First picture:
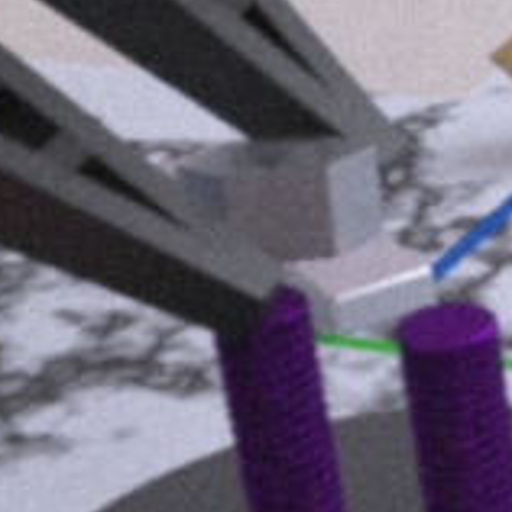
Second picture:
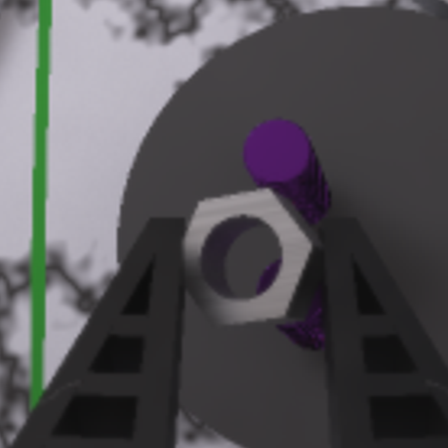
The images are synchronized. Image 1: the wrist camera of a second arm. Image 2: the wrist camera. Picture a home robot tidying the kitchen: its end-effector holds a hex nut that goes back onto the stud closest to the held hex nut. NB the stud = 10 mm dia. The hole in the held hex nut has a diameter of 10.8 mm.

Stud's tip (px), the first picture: (257, 303)
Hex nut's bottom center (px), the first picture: (286, 243)
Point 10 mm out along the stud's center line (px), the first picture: (239, 207)
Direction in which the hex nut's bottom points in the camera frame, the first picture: [0.07, 0.93, 0.36]
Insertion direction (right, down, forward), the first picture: [0.08, 0.84, 0.53]
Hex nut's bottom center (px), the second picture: (263, 265)
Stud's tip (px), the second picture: (292, 290)
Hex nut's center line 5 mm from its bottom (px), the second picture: (250, 261)
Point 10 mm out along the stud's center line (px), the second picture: (281, 276)
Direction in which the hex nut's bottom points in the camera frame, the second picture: [0.34, 0.37, 0.87]
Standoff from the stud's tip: 0.005 m
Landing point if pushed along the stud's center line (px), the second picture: (270, 273)
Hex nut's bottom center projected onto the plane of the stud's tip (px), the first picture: (296, 293)
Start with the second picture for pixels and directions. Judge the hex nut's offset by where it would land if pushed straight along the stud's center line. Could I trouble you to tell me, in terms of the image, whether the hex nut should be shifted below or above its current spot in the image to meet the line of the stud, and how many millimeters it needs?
Below, 2 mm
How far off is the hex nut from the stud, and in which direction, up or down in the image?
2 mm up
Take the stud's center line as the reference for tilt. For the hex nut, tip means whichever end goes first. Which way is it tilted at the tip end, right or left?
right
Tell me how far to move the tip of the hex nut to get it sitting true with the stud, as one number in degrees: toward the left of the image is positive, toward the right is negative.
10°
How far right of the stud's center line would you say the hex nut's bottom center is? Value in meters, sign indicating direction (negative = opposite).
-0.003
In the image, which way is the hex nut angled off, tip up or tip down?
Tip up
